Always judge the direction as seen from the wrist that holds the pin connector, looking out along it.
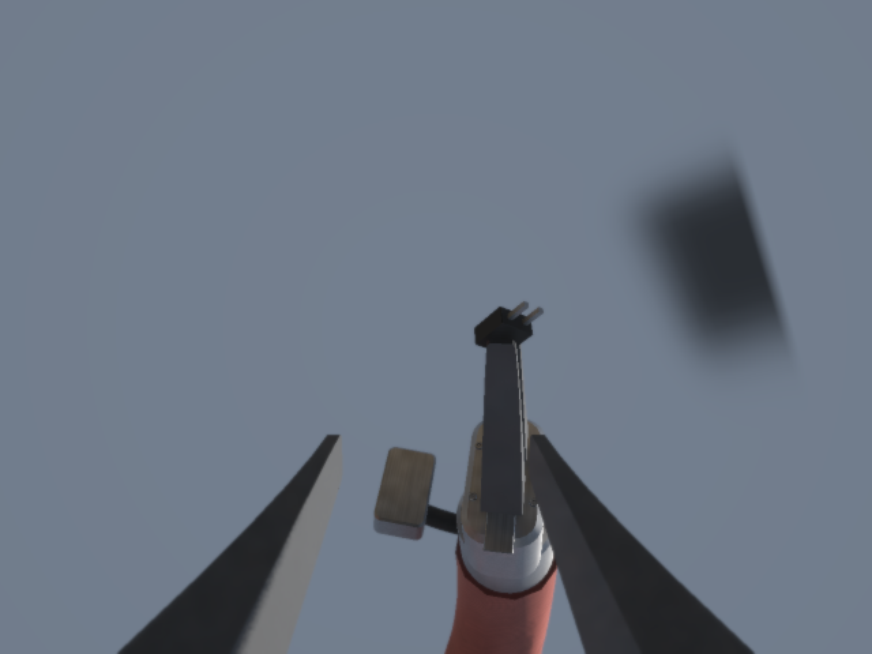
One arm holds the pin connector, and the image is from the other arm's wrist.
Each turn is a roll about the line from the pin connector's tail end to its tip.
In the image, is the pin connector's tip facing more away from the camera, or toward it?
Toward
